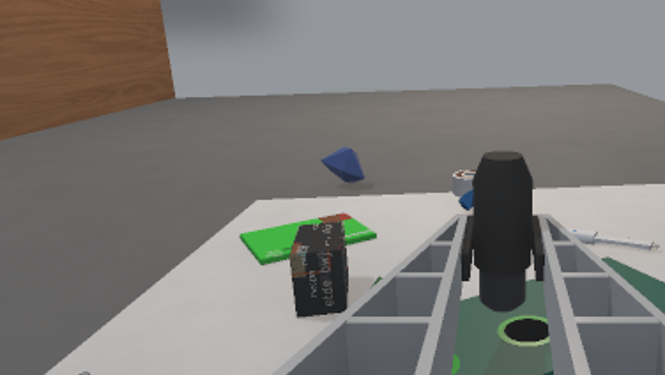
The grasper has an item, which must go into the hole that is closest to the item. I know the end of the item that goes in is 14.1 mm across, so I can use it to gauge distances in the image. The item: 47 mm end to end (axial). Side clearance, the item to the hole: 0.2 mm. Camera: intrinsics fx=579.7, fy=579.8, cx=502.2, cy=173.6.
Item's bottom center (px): (502, 304)
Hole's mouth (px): (527, 330)
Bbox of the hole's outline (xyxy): [504, 318, 551, 342]
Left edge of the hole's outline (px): (504, 330)
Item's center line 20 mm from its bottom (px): (502, 243)
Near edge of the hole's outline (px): (528, 342)
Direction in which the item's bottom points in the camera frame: [0.00, 0.96, 0.27]
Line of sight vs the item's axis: 62°
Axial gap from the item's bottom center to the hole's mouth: 8 mm
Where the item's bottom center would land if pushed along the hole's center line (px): (503, 329)
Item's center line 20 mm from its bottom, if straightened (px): (501, 242)
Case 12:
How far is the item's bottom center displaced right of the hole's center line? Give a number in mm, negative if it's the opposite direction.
-8
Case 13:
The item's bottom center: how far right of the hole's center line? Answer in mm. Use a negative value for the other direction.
-8
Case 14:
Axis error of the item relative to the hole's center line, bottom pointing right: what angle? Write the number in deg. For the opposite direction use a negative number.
-1
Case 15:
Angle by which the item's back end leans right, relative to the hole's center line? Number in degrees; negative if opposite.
1
